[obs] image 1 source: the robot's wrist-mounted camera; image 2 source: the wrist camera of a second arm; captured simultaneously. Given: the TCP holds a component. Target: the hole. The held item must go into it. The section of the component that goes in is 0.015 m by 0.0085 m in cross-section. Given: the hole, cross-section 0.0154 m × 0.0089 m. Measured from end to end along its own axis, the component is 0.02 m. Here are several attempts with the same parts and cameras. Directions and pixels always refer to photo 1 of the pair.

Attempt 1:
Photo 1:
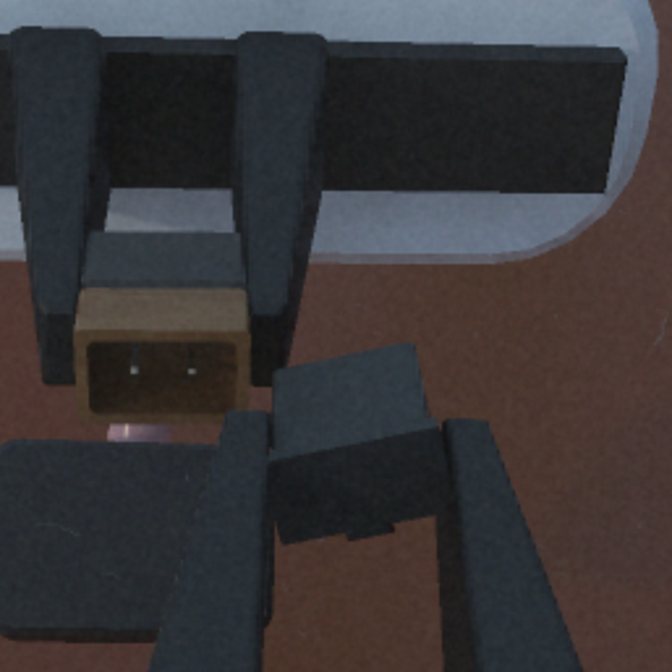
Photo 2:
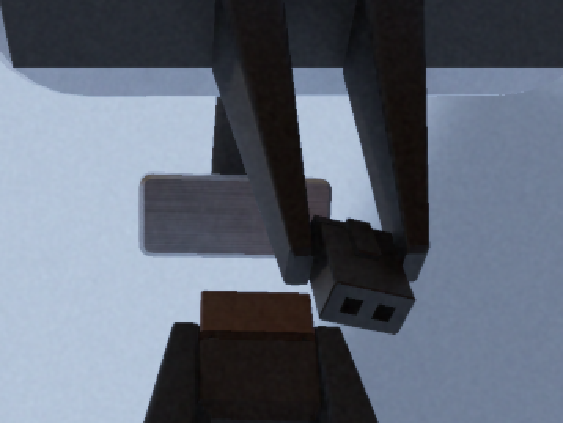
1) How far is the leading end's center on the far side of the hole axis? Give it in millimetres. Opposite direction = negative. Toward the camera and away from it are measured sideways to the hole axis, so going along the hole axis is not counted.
2
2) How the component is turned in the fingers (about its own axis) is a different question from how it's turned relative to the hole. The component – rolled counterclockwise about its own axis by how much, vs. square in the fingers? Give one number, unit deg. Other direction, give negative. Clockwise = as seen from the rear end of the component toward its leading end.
16
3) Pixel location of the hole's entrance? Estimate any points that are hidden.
[162, 378]
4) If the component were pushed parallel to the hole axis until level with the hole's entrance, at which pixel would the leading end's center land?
[348, 378]

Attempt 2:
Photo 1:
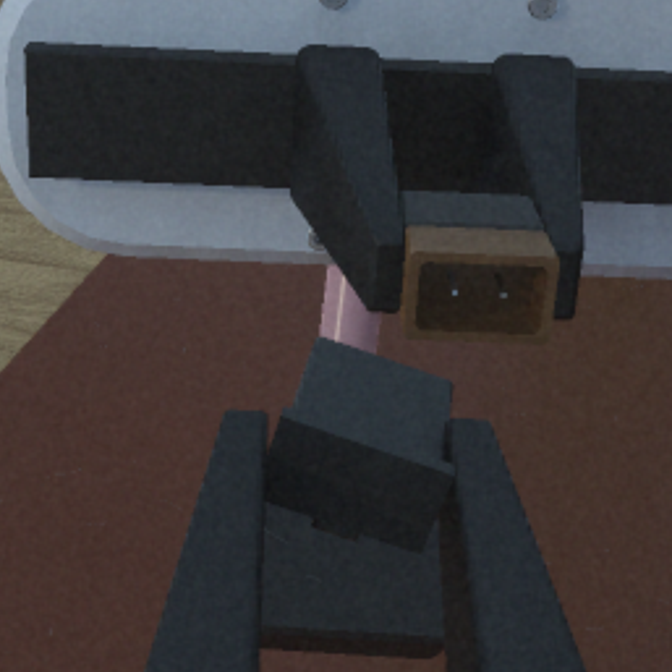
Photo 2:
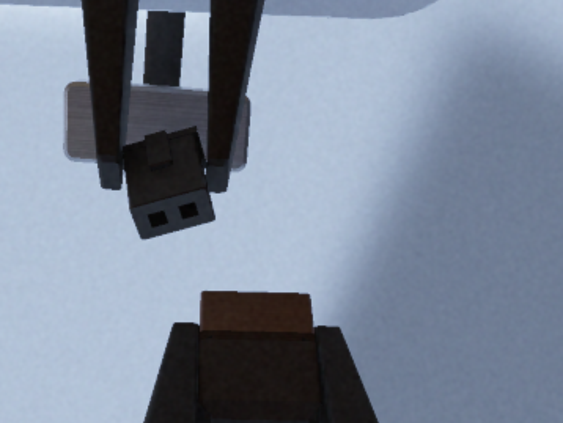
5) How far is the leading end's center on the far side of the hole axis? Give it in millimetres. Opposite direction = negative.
-4
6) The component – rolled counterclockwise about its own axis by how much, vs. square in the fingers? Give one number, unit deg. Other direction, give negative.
-15
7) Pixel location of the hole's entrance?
[480, 298]
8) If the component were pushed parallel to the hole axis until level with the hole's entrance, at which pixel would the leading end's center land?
[361, 292]

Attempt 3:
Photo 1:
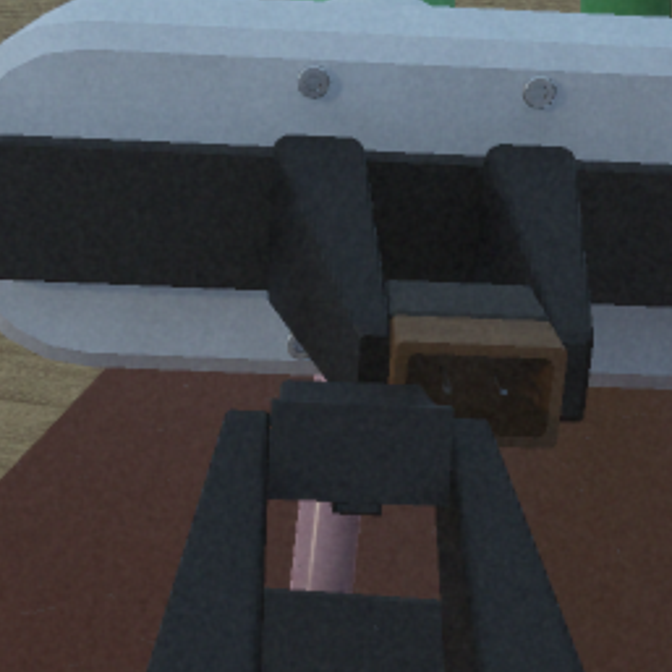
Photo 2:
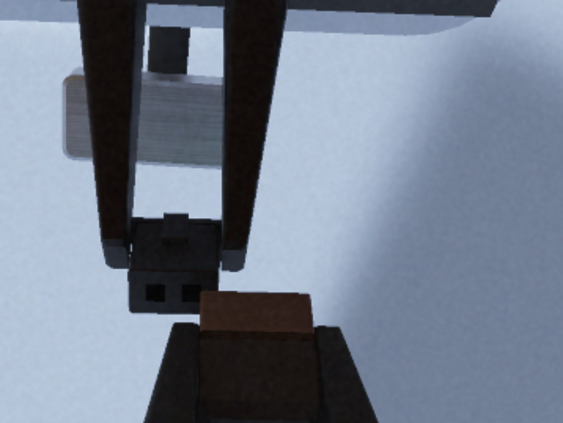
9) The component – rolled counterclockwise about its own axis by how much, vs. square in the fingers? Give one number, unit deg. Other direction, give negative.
0
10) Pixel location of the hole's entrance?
[477, 395]
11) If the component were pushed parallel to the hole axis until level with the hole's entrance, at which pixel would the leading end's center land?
[349, 413]

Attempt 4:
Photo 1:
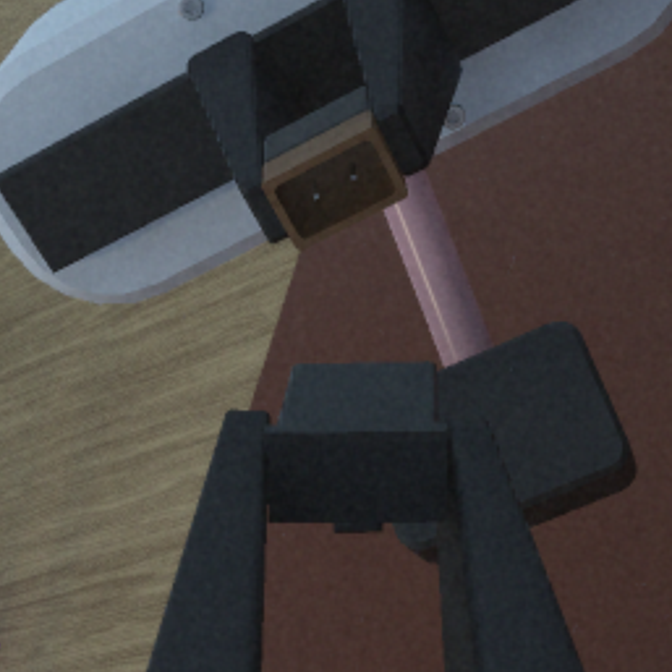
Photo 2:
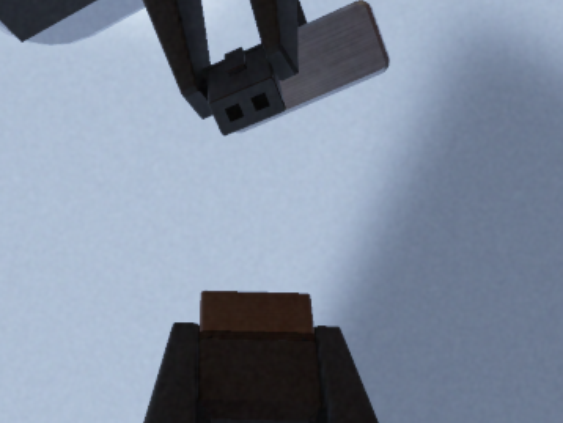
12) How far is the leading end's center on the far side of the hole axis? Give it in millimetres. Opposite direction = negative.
3
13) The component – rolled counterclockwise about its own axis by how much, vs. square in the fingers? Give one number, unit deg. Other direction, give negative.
5
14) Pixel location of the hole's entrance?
[335, 190]
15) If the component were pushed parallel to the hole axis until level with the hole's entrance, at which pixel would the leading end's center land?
[345, 208]

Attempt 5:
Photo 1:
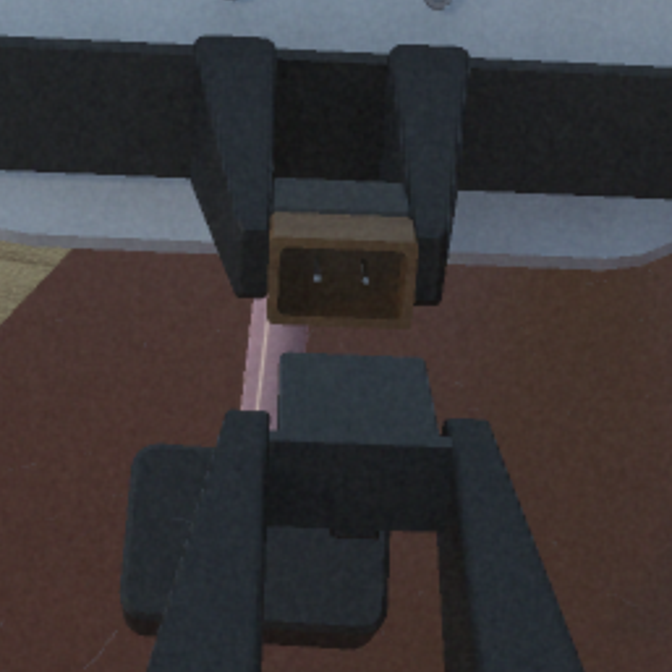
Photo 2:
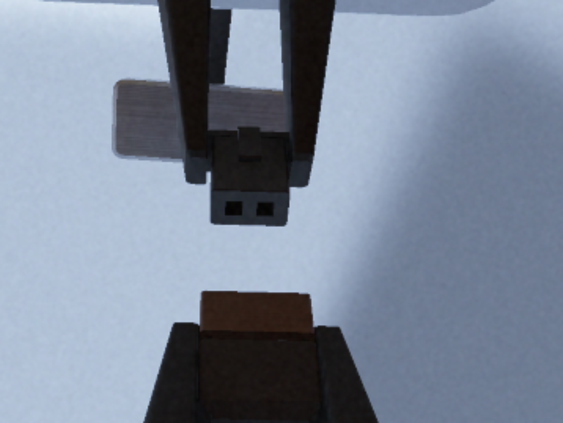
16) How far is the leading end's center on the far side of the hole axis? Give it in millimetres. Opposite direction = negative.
0
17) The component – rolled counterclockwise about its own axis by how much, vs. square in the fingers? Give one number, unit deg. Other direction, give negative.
0
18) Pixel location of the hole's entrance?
[341, 284]
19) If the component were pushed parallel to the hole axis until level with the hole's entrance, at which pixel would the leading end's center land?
[341, 284]

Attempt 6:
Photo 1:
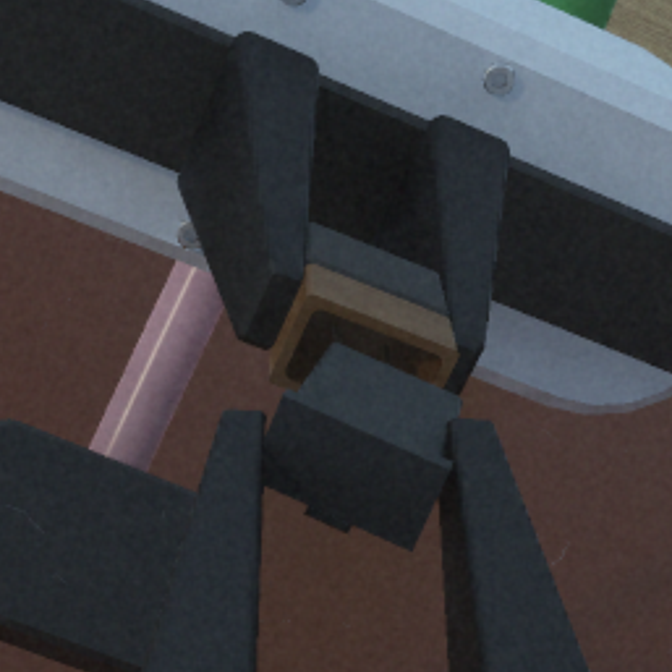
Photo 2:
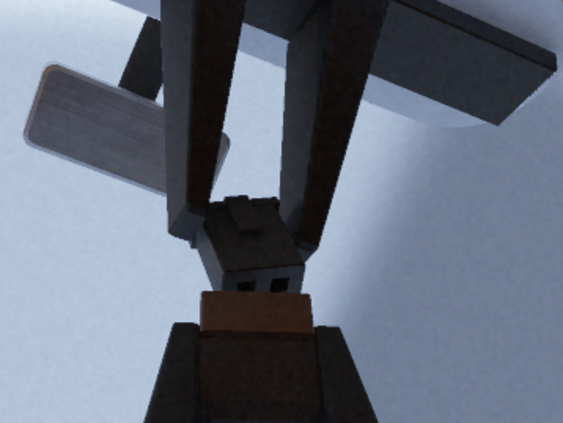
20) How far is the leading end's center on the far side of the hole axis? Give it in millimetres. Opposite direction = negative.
1
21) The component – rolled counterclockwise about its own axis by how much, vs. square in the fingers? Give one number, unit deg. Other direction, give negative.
-18
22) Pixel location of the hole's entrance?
[363, 367]
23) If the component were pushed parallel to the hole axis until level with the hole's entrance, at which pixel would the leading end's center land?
[379, 372]
